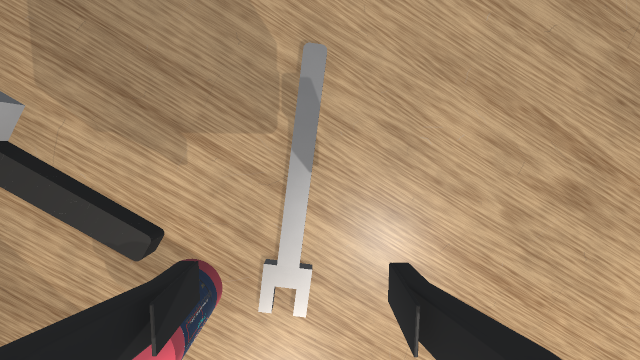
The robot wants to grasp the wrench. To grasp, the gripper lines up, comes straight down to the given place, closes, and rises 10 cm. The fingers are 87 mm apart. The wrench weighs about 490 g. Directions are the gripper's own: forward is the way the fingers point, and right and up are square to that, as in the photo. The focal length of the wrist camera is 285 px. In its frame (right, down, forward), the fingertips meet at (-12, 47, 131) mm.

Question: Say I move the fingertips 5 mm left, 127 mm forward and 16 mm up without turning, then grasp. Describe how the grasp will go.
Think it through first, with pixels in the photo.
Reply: Open fingertips: (251, 198) and (348, 199)
Their height above the table: 4 mm
Way in: clear.
The fingers overlap it by 8 mm from their tips.
Width at the pads: 21 mm
Once gripped, the pads press on it head-on.
Weight: about 490 g
Center of mass: (297, 197), 2 mm horizontally from the middle of where it's gripped
The pads can hold that.
Answer: It's held firmly, and lifts cleanly.

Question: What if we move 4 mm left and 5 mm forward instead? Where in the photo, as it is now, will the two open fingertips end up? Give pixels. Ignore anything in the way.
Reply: (195, 275) and (378, 276)

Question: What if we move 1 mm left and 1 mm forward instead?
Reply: (197, 279) and (384, 280)

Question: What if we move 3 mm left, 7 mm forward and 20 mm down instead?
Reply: (200, 313) and (376, 314)

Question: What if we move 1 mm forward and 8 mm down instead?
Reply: (201, 296) and (387, 297)

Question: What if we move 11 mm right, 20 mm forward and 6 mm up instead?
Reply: (236, 251) and (400, 252)

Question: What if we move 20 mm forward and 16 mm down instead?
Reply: (216, 290) and (377, 291)
